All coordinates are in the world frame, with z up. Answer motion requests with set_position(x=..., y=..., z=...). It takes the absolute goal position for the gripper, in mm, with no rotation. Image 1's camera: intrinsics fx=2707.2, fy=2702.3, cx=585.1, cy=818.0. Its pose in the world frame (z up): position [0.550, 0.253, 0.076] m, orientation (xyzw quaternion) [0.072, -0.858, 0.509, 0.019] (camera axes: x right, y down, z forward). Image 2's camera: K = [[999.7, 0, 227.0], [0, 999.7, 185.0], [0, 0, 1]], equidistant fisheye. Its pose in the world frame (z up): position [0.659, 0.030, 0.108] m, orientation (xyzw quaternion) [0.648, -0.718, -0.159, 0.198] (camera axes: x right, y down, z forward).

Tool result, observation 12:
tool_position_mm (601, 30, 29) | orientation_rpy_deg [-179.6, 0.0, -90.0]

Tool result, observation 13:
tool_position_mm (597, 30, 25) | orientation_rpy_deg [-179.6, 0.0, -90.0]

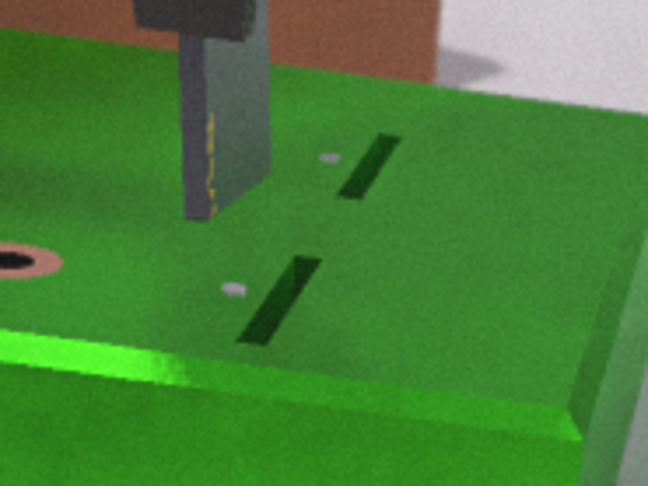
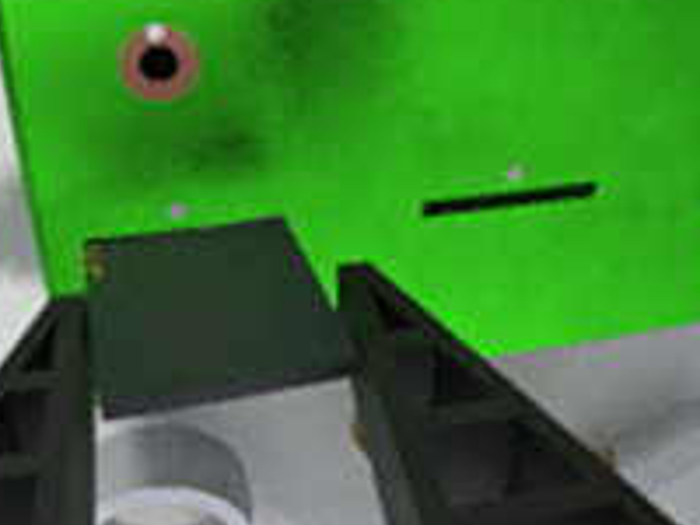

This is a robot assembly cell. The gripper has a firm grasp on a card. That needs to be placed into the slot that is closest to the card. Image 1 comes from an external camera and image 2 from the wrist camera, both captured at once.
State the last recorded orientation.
[-179.6, 0.0, -90.0]

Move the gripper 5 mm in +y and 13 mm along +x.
set_position(x=610, y=35, z=25)

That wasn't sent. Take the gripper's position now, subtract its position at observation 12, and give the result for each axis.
(-4, 0, -4)

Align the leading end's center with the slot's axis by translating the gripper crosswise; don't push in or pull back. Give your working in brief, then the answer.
Now at (597, 30, 25)
Move by (-5, 1, 0)
x: 597 - 5 = 592
y: 30 + 1 = 31
z: 25 + 0 = 25
Answer: set_position(x=592, y=31, z=25)
